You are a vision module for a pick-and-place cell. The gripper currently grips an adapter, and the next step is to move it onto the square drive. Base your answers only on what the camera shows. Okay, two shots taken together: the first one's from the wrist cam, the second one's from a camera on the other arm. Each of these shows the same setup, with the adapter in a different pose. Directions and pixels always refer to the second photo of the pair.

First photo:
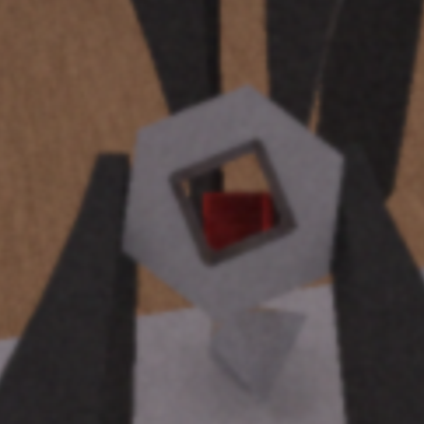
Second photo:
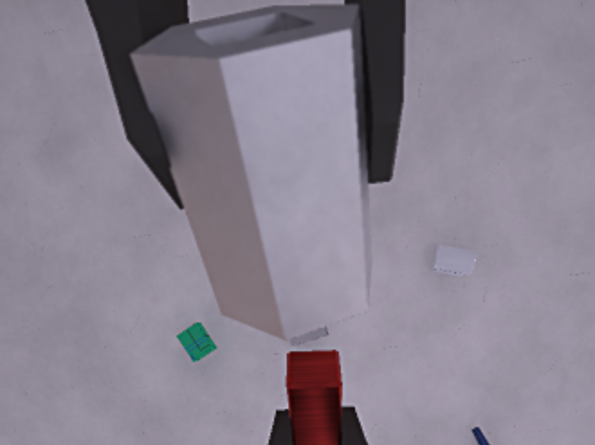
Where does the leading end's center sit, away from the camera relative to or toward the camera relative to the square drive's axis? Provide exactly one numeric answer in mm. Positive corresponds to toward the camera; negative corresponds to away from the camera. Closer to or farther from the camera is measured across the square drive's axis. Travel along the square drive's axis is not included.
+3.9
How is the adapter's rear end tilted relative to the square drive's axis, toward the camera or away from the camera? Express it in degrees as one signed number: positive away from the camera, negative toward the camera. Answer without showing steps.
+1
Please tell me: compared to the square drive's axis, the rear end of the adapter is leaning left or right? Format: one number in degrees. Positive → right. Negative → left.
-6
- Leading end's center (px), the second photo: (299, 289)
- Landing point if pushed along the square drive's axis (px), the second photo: (305, 377)

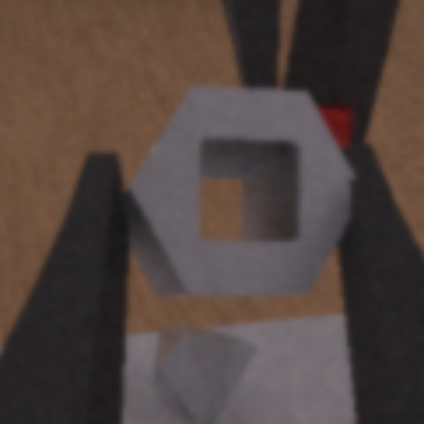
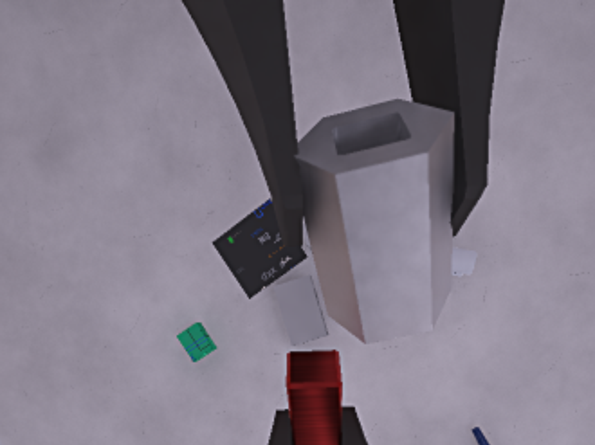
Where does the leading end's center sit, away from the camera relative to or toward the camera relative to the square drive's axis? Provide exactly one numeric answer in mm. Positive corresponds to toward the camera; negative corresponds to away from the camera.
-17.0
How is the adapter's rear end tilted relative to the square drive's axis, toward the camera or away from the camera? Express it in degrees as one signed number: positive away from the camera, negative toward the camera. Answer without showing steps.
-3
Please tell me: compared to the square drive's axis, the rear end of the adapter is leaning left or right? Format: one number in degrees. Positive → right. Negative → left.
-10
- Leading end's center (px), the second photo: (389, 303)
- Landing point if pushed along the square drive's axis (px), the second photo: (387, 322)

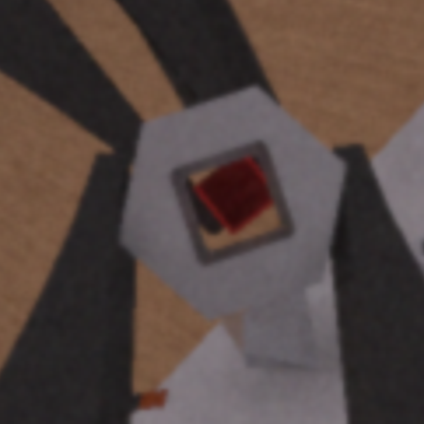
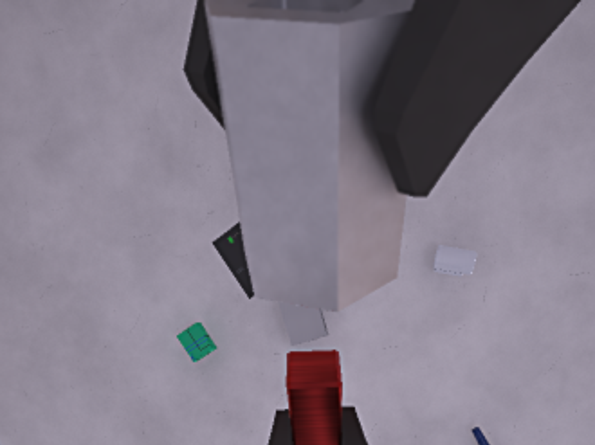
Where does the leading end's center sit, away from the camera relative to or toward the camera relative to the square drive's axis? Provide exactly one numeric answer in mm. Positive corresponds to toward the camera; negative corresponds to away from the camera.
-1.0
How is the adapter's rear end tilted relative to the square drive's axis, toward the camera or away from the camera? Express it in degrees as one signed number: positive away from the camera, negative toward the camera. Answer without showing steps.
0
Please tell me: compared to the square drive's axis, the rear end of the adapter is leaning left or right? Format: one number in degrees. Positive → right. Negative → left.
0
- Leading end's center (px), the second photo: (318, 266)
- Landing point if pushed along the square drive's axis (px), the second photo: (321, 362)

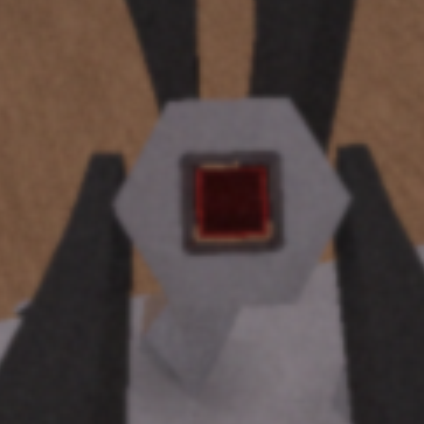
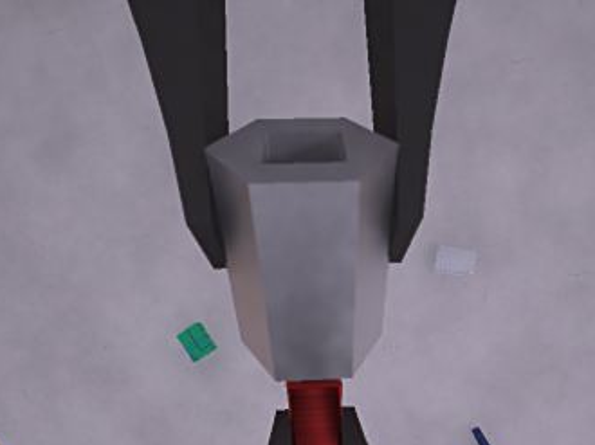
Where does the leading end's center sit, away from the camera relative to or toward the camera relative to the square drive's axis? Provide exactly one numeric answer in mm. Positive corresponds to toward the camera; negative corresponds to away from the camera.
0.0
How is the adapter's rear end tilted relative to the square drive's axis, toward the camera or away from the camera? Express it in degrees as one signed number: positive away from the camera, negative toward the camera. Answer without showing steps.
0
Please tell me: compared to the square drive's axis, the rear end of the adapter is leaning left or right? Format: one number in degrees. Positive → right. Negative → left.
0
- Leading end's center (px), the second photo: (312, 338)
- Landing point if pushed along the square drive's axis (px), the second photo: (313, 365)
